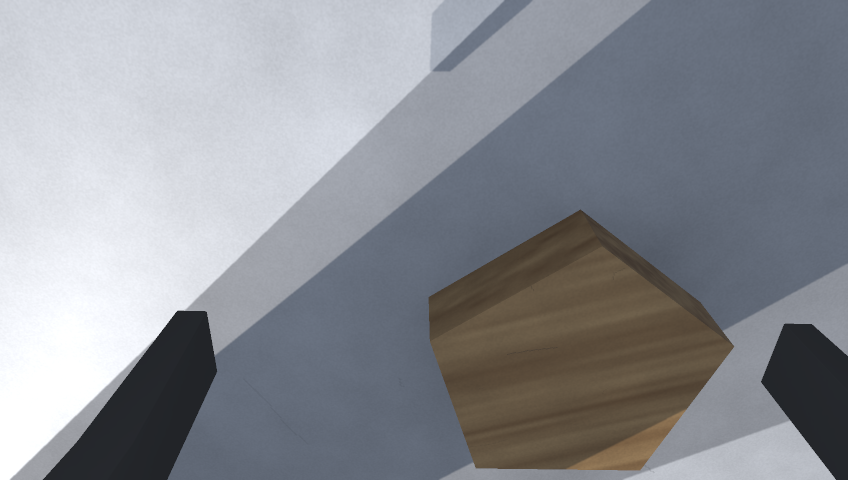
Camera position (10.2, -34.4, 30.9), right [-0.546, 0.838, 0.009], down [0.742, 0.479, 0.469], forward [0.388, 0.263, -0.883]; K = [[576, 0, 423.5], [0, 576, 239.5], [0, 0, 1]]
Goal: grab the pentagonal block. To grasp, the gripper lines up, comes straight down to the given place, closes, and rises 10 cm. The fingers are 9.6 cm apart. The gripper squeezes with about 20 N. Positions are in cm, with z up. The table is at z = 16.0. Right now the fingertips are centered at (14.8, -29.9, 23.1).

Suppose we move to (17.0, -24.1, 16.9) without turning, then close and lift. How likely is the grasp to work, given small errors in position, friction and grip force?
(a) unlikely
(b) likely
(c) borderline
b

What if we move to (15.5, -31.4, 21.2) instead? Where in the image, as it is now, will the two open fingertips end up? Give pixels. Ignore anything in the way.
(156, 274) and (642, 285)
